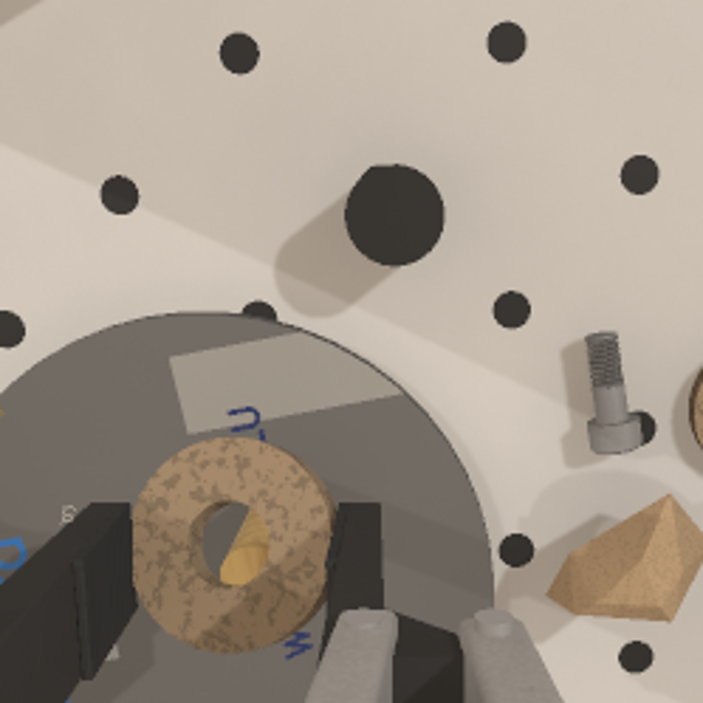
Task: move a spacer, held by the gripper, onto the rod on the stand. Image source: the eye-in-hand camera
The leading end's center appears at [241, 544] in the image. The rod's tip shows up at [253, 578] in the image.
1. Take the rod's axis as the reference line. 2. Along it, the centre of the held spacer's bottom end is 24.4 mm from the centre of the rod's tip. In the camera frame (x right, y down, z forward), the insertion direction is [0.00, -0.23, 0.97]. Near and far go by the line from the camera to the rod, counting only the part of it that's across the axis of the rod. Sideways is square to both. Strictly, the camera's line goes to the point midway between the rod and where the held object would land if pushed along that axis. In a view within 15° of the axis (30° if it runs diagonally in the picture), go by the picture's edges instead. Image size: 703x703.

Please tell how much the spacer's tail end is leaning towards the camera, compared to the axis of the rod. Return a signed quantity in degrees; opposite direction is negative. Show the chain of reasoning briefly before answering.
Leading end at [241, 544]
10 mm back along its center line: [218, 544]
If it were straight, that would be at [231, 565]
The difference has a component of 12.5 px nearer to the camera
At about 6.01 px/mm, that's 12.5 / 6.01 = 2.1 mm
Its tail end leans asin(2.1 / 10) = 12° that way, so its leading end points further from the camera
Answer: +12

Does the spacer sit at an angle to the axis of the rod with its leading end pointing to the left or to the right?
right

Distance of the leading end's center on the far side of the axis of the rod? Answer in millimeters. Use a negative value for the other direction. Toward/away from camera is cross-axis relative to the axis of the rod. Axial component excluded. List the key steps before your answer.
Leading end at [241, 544], rod at [253, 578]
Gap along the axis ≈ 24.4 mm
Pushed straight on, it lands at [262, 501]
Its miss has a component of 74.6 px nearer to the camera
Scale that way ≈ 5.01 px/mm
Offset = 74.6 / 5.01 = 14.9 mm
Answer: -14.9
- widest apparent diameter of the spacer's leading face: 210 px
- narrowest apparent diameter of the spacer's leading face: 196 px
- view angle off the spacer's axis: 21°
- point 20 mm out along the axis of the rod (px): [236, 620]
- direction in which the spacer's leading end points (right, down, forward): [0.20, 0.10, 0.98]
